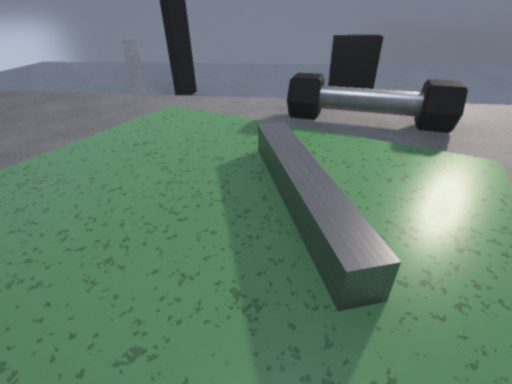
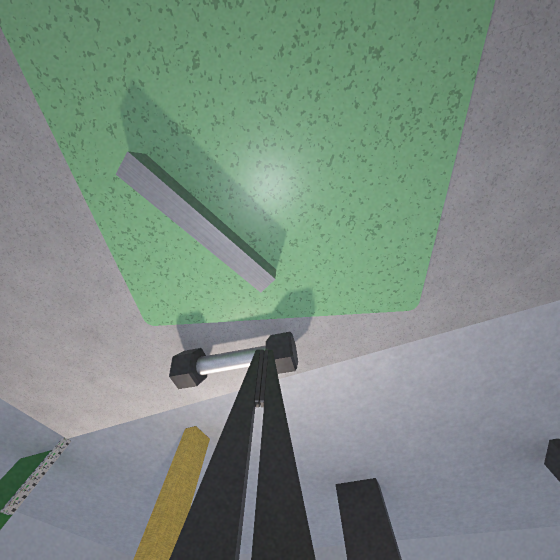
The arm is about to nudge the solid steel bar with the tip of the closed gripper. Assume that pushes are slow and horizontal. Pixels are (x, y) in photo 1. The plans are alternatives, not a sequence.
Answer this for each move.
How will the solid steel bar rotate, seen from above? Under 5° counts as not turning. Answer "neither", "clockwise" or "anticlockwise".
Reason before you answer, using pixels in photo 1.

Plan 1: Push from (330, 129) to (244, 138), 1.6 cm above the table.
Center of mass: (301, 184)
Looking along the push, its line passes 7.7 cm right of the center of mass.
Pushing on the right turns it counterclockwise.
Answer: anticlockwise

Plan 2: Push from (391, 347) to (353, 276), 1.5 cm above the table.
Center of mass: (301, 184)
Looking along the push, its line passes 0.1 cm right of the center of mass.
That leaves almost no lever to turn it.
Answer: neither

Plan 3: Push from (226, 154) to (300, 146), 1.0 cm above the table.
Center of mass: (301, 184)
Looking along the push, its line passes 6.2 cm left of the center of mass.
Pushing on the left turns it clockwise.
Answer: clockwise

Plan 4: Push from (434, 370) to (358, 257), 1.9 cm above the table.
Center of mass: (301, 184)
The line of the push goes through the center of mass.
That leaves almost no lever to turn it.
Answer: neither
